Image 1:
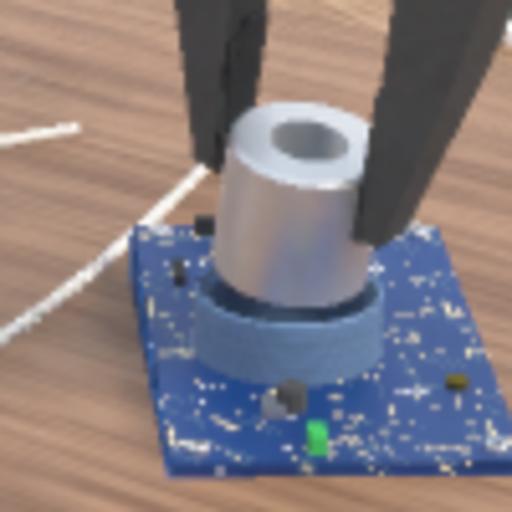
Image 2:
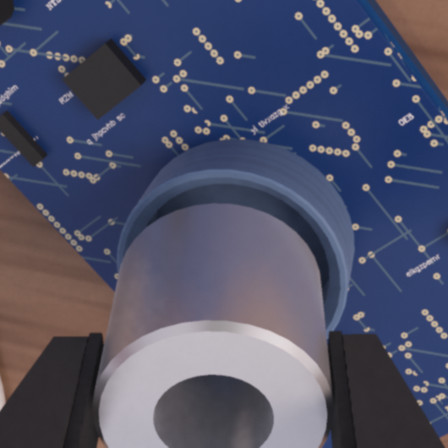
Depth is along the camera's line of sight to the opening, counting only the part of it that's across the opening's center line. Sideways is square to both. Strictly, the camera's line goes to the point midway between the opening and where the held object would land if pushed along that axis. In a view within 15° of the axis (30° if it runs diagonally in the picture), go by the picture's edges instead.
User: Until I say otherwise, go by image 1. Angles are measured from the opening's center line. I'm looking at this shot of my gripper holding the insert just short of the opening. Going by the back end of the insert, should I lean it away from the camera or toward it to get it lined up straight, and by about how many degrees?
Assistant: Away from the camera, 10°
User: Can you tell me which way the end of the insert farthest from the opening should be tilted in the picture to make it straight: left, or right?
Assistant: Left
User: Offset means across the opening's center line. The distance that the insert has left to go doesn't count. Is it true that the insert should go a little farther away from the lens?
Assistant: No
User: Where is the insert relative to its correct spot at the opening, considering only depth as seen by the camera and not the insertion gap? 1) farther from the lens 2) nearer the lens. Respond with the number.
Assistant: 1
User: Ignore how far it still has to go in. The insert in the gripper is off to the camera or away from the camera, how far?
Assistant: Away from the camera, 1.0 mm.
